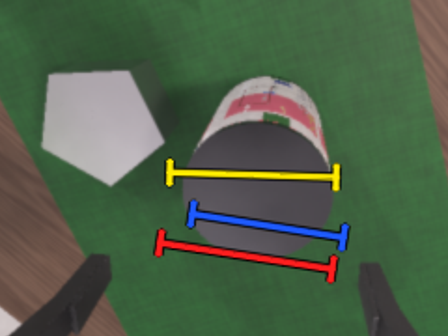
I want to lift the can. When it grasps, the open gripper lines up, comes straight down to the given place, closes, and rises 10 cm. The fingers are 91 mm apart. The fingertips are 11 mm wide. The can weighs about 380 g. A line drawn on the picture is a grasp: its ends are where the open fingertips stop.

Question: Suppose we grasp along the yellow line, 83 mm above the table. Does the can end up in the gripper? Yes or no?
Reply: Yes
